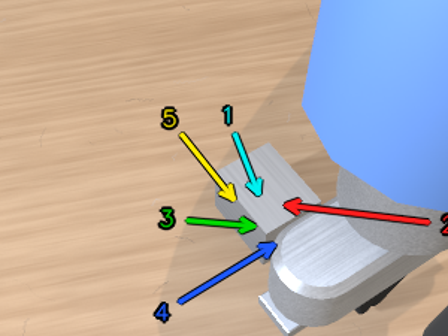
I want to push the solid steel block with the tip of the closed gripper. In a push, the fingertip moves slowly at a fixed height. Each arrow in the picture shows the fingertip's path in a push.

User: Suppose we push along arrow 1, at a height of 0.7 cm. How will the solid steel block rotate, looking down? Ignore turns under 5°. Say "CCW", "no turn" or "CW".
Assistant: no turn
